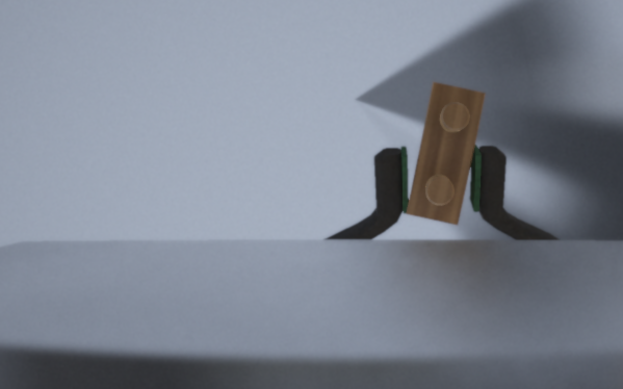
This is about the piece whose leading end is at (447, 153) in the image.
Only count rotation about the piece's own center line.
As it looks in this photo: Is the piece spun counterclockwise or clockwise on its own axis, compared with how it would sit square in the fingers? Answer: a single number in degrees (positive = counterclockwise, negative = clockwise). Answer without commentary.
-13
